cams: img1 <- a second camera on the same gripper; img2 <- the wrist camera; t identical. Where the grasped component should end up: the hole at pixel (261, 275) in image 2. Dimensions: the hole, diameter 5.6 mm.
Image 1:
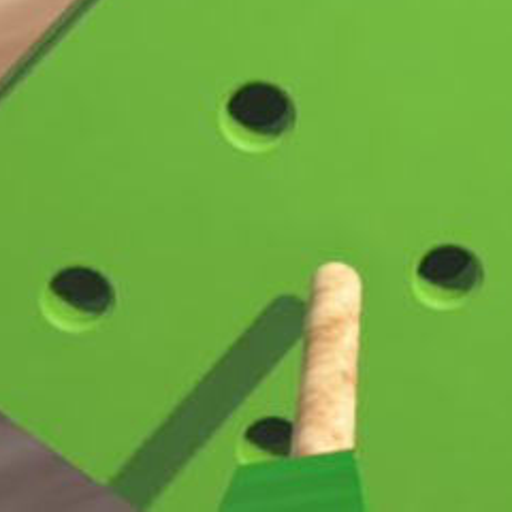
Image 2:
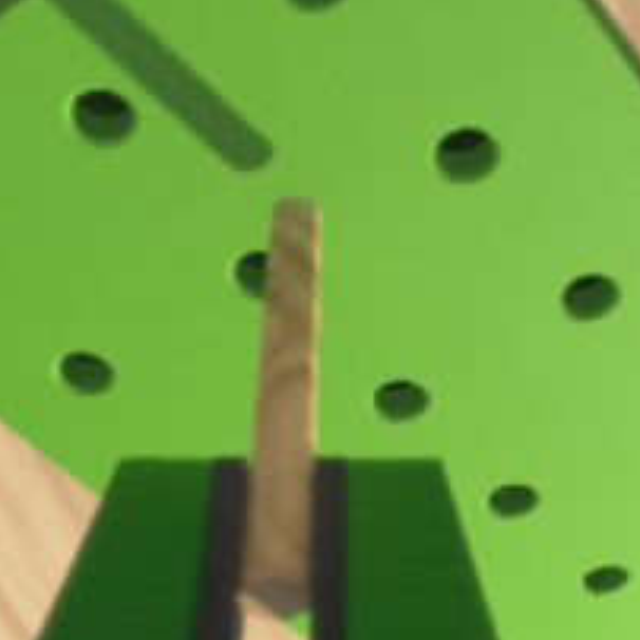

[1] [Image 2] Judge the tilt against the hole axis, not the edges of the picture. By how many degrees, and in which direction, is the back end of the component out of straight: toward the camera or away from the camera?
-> 6°, toward the camera
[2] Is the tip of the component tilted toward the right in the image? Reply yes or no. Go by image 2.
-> yes
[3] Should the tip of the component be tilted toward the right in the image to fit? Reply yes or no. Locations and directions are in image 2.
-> no
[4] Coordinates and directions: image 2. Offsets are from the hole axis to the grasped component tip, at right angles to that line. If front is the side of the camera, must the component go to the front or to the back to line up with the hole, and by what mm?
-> To the back, 10 mm.
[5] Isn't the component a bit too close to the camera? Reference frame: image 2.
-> Yes
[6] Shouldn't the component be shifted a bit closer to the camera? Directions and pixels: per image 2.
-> No
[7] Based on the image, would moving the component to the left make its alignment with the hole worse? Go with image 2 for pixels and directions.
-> No
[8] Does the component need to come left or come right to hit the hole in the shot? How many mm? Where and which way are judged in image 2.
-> Left, 3 mm
